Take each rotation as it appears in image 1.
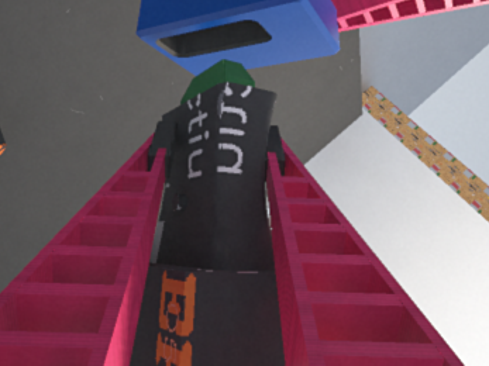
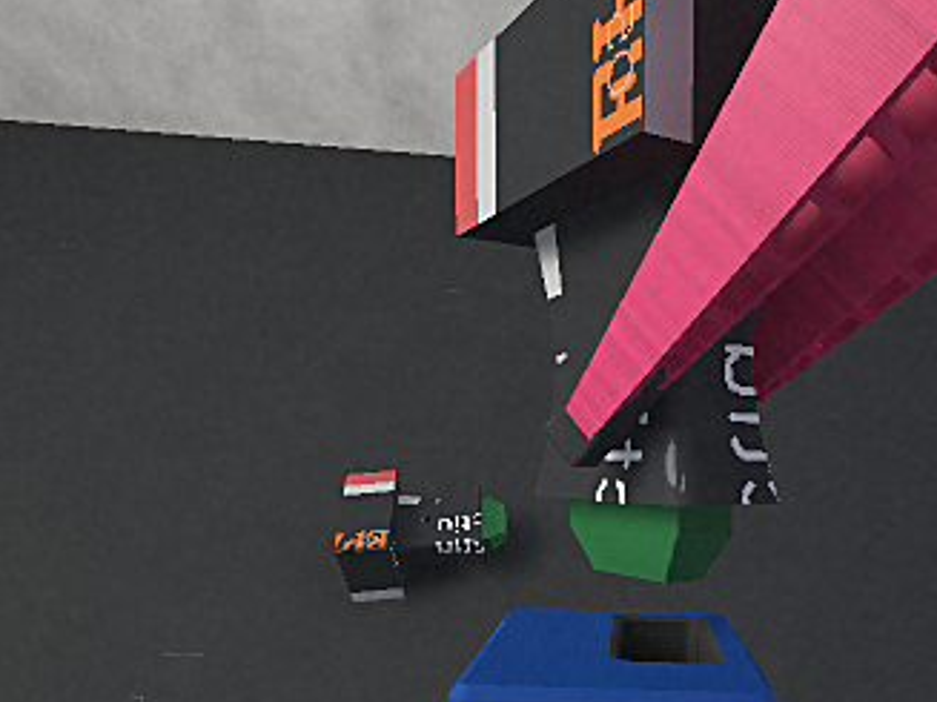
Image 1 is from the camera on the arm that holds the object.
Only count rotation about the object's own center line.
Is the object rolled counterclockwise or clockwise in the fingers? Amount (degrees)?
clockwise, 28 degrees

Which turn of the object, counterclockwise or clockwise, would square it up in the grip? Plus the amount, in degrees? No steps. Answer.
counterclockwise, 28 degrees
